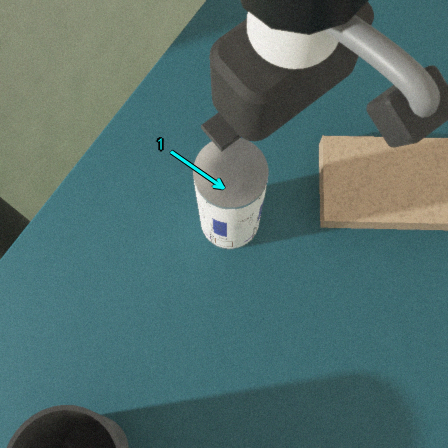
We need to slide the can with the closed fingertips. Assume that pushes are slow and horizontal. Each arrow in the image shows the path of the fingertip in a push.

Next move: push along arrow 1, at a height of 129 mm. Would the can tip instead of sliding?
Yes.
